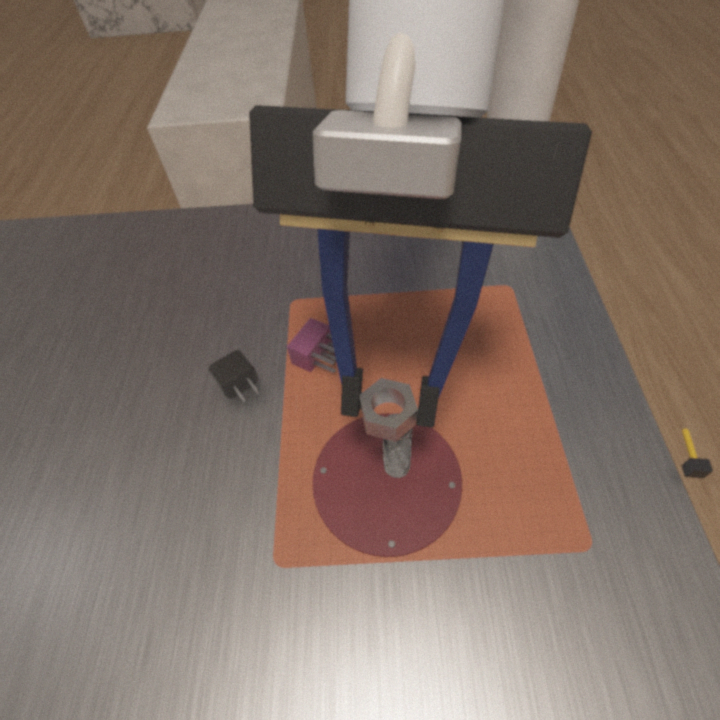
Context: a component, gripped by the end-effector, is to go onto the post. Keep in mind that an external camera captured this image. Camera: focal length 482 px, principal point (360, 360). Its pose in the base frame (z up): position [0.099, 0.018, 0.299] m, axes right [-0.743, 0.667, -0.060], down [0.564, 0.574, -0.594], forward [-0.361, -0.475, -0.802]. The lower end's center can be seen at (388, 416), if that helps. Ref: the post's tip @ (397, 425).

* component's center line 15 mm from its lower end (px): (388, 403)
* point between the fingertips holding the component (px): (387, 415)
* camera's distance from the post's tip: 31.7 cm
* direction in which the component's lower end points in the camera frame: [0.06, 0.60, 0.80]
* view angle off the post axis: 29°
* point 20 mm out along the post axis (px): (397, 410)
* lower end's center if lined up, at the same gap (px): (397, 417)
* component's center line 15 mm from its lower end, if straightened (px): (388, 404)
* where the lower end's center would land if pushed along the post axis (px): (388, 424)

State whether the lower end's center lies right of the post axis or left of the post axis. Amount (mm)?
left, 5.5 mm

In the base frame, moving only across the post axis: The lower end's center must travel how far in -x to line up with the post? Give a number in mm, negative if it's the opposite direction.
3.6

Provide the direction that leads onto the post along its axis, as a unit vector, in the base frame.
[0.00, 0.00, -1.00]

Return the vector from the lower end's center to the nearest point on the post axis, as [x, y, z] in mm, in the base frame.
[-3.6, 4.3, 0.0]

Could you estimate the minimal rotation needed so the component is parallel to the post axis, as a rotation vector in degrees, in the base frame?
[0, 0, 0]

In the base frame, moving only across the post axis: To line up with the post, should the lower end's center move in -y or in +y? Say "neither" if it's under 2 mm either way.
+y

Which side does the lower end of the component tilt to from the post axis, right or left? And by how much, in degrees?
0°
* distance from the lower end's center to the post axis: 5.6 mm
